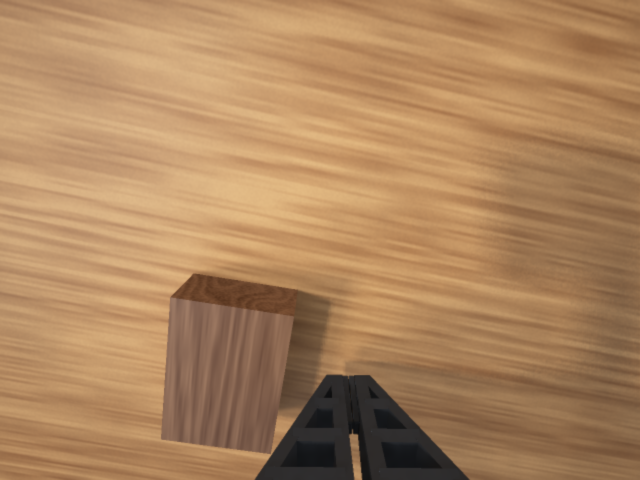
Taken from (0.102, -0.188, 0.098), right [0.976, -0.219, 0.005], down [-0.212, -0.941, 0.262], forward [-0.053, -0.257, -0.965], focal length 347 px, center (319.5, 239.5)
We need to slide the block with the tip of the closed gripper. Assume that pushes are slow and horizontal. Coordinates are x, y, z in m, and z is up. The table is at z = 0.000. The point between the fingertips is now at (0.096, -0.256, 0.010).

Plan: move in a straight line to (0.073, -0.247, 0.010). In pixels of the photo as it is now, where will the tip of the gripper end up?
(265, 370)

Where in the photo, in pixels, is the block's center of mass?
(231, 362)

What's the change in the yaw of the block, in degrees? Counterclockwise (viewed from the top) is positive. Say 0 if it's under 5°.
0

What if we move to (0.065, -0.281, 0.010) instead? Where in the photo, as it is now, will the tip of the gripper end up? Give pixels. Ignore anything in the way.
(270, 464)

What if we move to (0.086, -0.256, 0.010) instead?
(315, 386)

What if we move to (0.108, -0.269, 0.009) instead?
(396, 406)

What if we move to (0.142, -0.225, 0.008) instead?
(491, 248)
